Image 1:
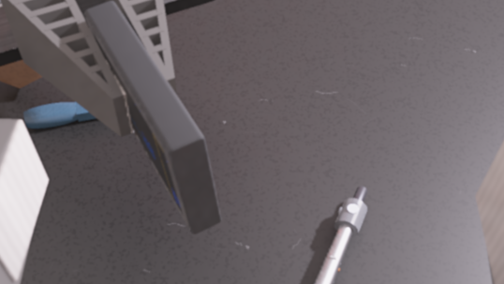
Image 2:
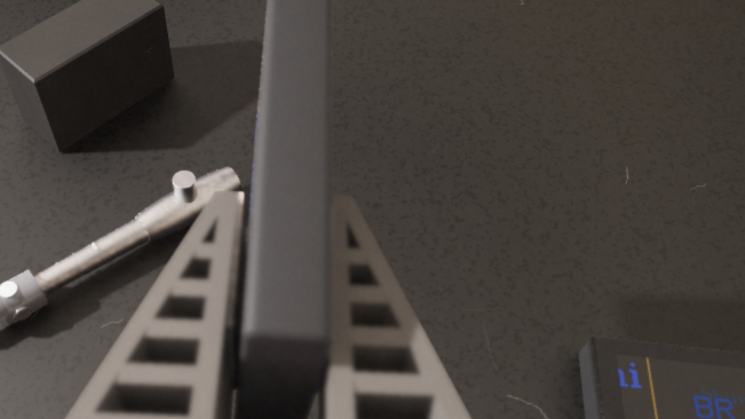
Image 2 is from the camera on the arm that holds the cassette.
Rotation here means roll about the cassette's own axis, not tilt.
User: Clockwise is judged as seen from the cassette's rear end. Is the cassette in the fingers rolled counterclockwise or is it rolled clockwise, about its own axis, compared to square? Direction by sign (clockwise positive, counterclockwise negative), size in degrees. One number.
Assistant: 5
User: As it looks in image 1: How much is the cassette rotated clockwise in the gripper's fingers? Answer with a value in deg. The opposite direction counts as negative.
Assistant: -5
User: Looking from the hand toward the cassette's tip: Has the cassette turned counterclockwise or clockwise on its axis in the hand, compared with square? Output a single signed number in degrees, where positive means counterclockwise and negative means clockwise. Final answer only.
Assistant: -5
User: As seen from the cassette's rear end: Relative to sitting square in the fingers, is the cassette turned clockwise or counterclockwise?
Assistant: Clockwise
